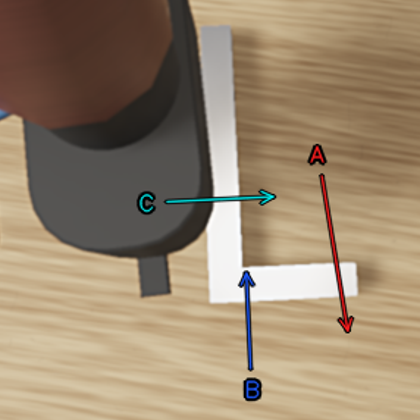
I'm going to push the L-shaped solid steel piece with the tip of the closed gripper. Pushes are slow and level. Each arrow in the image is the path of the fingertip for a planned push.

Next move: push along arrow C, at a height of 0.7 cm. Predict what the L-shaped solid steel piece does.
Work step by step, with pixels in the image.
The push goes from [166, 201] to [273, 196].
In the image, it goes mostly right.
The center of mass is at [243, 197].
The push's line passes through the center of mass.
Pushing right, through the center of mass, slides it with almost no turn.
Answer: It slides along with almost no turn.
